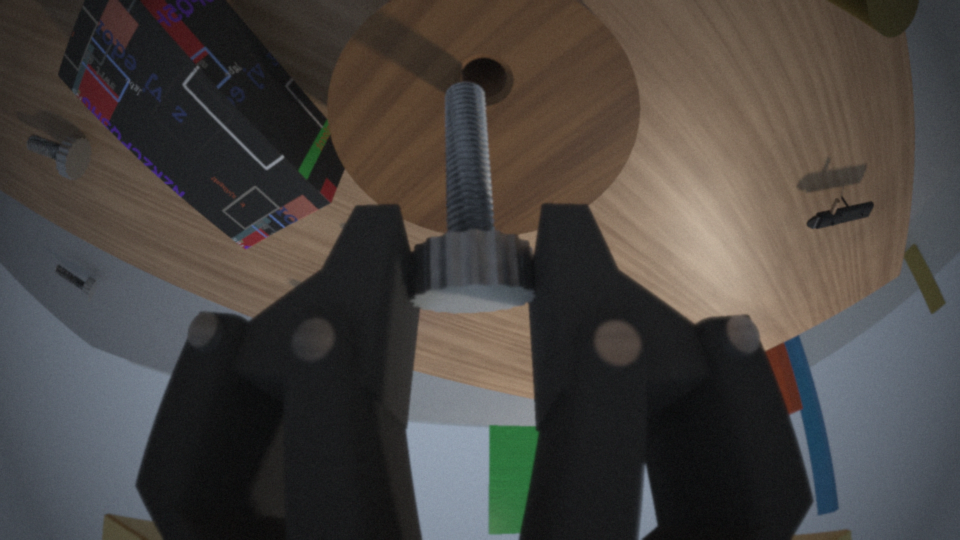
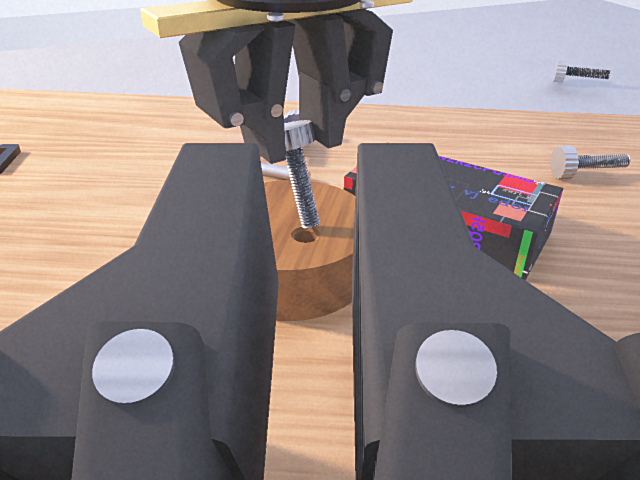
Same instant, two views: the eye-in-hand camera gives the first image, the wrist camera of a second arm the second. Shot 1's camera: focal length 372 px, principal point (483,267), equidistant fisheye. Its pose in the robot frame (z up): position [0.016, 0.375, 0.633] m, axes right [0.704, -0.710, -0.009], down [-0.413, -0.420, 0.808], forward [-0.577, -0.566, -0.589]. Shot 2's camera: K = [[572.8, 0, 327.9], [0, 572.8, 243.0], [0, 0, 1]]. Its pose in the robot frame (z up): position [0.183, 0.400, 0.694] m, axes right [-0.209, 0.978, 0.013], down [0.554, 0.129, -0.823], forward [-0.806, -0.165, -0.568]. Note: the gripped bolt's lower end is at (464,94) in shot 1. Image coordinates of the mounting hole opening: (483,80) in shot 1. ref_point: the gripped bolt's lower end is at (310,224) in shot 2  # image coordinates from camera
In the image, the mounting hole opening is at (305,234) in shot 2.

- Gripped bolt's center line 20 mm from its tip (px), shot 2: (300,179)
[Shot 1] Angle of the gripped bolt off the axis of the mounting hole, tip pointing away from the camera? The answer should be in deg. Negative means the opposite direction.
-18
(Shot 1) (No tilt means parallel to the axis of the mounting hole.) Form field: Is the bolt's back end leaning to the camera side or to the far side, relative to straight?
The back end leans 18° to the far side.
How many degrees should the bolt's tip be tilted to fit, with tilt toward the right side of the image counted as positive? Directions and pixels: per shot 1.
5°
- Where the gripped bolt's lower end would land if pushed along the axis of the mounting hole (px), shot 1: (465,89)
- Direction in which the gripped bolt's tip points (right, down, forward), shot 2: [0.21, 0.91, 0.35]
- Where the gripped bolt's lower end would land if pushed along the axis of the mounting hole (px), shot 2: (310,229)
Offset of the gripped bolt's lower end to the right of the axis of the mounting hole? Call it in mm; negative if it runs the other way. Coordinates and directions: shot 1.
-3.6
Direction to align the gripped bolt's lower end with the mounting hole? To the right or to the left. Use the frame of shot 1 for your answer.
Right
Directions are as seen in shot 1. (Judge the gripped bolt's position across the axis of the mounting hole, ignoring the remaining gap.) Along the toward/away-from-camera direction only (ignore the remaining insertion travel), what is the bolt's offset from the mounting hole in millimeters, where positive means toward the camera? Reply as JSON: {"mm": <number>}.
{"mm": -2.2}
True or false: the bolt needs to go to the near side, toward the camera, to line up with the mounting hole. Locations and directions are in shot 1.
True
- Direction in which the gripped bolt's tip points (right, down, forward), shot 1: [-0.05, -0.95, 0.31]
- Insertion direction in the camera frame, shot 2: [-0.01, 0.82, 0.57]
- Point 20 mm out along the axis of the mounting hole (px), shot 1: (482,133)
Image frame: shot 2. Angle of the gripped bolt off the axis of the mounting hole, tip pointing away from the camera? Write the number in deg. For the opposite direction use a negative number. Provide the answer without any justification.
-14
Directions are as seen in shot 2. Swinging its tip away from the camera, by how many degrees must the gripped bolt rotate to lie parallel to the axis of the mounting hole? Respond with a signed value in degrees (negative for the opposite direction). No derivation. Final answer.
+14
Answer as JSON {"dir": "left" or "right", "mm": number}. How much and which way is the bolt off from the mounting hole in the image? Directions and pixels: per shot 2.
{"dir": "right", "mm": 2.2}
